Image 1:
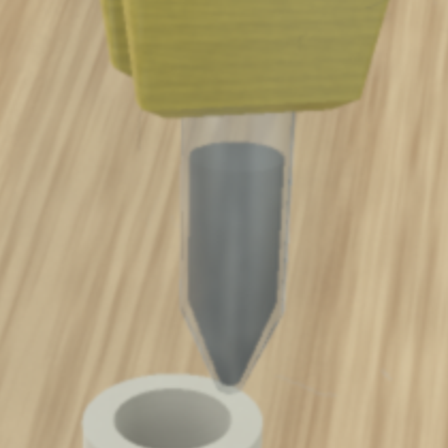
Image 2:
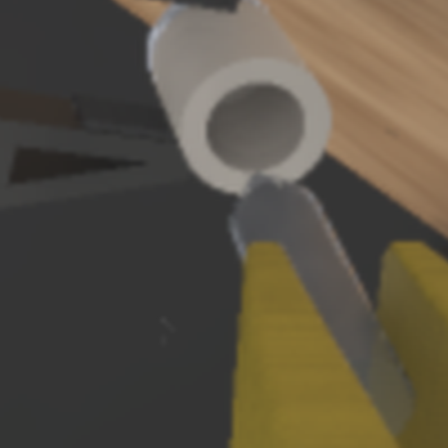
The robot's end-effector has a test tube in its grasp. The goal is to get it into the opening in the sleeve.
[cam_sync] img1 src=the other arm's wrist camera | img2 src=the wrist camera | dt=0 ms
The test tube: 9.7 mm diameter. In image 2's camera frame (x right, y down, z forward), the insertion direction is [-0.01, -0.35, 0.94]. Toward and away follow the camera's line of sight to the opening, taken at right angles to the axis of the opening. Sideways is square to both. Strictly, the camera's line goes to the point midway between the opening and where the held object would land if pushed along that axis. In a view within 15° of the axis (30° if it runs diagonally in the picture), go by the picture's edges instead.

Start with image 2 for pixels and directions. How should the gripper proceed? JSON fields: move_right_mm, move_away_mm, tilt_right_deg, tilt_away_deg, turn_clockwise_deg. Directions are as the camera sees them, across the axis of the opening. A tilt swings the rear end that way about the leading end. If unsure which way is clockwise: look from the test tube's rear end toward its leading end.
{"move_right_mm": 2.5, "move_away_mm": -5.0, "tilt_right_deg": 1, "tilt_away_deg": 1, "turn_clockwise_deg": 0}
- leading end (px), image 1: (229, 387)
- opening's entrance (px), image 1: (172, 418)
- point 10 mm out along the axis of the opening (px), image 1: (172, 323)
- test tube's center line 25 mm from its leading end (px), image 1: (237, 136)
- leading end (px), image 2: (258, 182)
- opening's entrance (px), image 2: (255, 127)
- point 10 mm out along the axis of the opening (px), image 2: (277, 168)
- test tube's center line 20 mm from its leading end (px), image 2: (301, 276)
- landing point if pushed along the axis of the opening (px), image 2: (253, 171)
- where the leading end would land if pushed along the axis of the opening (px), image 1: (228, 411)

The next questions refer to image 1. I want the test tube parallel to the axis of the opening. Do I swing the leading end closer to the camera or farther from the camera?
closer
